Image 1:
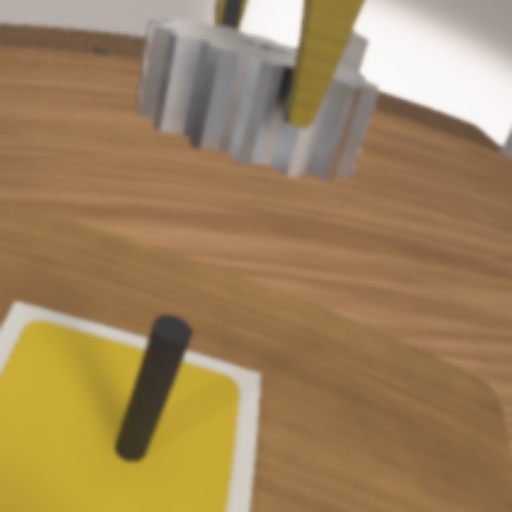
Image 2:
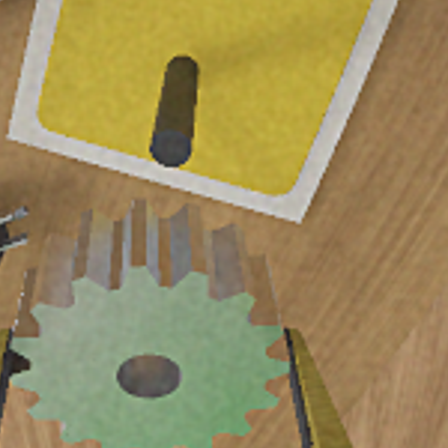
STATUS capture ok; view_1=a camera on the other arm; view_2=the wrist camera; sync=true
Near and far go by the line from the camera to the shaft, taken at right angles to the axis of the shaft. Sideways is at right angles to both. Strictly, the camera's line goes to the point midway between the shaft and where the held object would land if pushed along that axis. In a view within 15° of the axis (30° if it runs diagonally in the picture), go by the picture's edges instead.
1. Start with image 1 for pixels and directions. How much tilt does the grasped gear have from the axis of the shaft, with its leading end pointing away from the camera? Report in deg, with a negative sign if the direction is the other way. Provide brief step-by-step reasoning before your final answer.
If it were straight, the grasped gear would be seen about 71° from end-on
It's seen about 76° from end-on
Its tail end leans 76 - 71 = 5° further from the camera, so its leading end points nearer to the camera
=> -5
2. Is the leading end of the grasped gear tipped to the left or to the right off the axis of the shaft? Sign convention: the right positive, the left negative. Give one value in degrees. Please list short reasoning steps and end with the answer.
Leading end at (246, 131)
20 mm back along its center line: (264, 56)
If it were straight, that would be at (266, 58)
The difference has a component of 2.4 px to the left
At about 4.26 px/mm, that's 2.4 / 4.26 = 0.6 mm
Its tail end leans asin(0.6 / 20) = 2° that way, so its leading end points to the right
=> 2
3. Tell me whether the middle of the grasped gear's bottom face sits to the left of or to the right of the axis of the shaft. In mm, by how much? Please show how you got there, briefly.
Leading end at (246, 131), shaft at (172, 328)
Gap along the axis ≈ 67.7 mm
Pushed straight on, it lands at (183, 329)
Its miss has a component of 10.1 px to the right
Scale that way ≈ 3.2 px/mm
Offset = 10.1 / 3.2 = 3.2 mm
=> Right, 3.2 mm
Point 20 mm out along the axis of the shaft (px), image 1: (189, 277)
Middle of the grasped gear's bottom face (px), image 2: (149, 304)
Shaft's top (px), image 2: (170, 149)
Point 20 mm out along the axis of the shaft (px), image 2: (165, 183)
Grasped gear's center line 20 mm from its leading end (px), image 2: (149, 368)
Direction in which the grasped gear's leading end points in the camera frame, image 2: [0.00, -0.48, 0.88]
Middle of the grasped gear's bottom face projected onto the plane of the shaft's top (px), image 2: (170, 159)
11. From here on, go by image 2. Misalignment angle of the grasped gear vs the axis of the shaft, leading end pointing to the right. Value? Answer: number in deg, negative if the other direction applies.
-6
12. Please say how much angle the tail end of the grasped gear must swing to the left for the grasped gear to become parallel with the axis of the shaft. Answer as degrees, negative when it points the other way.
6
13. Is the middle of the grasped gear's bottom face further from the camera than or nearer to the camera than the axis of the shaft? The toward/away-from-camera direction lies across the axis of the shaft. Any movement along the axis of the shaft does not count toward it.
Further
